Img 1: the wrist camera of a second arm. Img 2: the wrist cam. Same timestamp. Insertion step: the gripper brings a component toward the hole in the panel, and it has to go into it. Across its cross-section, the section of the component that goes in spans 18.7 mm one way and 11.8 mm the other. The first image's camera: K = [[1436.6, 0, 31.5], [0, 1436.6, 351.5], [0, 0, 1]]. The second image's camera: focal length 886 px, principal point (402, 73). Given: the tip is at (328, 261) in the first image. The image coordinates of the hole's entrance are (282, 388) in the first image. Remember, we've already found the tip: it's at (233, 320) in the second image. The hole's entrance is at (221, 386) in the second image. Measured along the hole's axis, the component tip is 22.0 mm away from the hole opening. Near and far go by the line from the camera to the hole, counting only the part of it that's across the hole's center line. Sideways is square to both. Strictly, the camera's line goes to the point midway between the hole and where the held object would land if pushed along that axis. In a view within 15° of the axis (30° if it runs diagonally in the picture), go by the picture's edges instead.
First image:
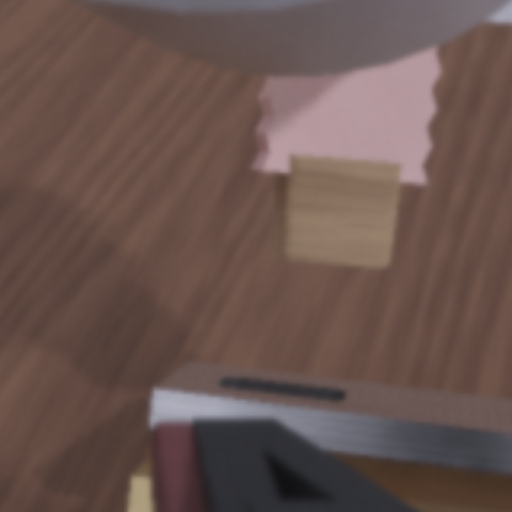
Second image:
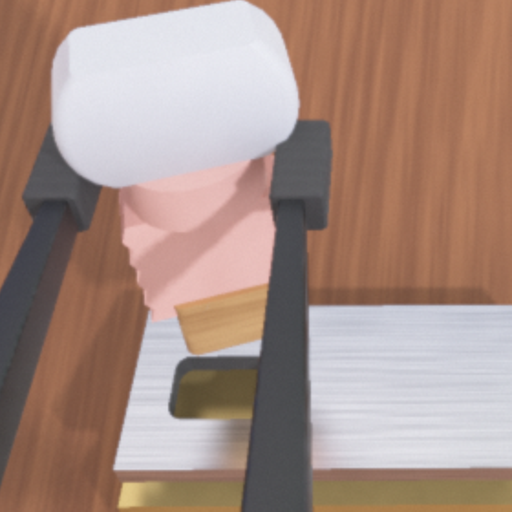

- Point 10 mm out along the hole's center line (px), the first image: (288, 330)
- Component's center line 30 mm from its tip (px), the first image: (348, 80)
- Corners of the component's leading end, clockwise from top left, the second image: (184, 307), (272, 286), (282, 334), (191, 357)
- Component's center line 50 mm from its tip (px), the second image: (191, 154)
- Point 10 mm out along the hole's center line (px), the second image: (214, 363)
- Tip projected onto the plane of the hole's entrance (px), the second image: (246, 374)
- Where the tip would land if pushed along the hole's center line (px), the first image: (313, 390)
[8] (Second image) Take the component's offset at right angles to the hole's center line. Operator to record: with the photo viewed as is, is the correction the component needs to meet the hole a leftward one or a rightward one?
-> Leftward
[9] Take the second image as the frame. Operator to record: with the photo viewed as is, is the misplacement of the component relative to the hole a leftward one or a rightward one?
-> Rightward
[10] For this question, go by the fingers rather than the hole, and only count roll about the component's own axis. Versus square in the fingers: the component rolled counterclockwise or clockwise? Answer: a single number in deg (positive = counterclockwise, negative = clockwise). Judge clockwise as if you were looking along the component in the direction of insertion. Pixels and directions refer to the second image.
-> +15.9
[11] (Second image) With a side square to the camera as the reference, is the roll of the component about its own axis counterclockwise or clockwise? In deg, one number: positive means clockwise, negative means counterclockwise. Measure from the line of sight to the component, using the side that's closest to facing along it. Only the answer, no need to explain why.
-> +3.5
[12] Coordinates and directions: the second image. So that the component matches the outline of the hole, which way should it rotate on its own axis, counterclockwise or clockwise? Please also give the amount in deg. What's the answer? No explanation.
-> Clockwise, 15.9°
